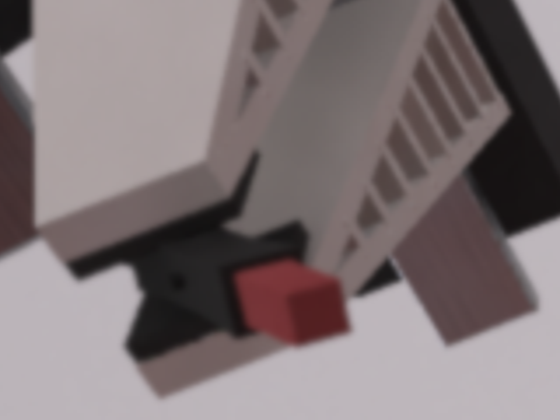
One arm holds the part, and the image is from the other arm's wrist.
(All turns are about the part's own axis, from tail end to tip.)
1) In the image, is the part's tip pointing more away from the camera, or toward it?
toward

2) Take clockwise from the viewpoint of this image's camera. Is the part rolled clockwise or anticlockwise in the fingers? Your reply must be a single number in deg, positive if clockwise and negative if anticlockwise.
19.4

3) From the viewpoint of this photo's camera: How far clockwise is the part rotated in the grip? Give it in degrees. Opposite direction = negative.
19.4

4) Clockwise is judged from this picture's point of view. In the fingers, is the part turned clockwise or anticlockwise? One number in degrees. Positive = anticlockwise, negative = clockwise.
-19.4
